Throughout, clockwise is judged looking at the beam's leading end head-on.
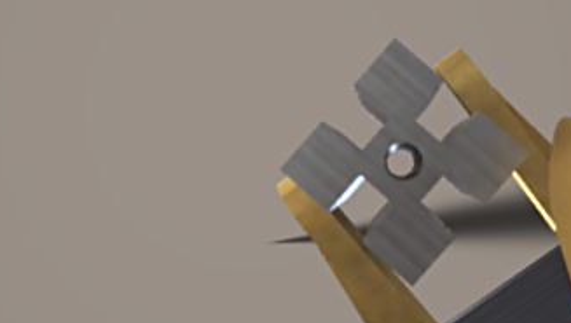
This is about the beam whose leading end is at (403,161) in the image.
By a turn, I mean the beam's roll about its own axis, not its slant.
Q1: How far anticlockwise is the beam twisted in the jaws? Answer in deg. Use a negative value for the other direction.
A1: 12
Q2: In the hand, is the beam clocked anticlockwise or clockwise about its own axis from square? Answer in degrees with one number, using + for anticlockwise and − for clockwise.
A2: 12
